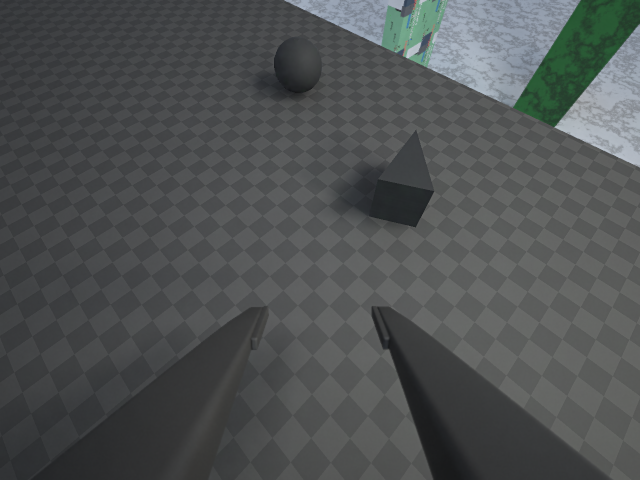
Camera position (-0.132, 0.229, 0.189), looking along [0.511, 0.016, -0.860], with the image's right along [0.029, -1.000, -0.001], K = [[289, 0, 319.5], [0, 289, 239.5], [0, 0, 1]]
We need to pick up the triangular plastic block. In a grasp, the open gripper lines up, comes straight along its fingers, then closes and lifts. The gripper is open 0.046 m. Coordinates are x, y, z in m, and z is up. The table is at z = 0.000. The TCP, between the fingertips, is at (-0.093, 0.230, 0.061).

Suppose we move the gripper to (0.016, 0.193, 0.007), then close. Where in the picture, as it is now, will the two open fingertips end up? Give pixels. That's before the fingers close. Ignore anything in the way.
(341, 198) and (399, 198)

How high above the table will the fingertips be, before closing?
0.007 m

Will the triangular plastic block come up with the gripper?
No
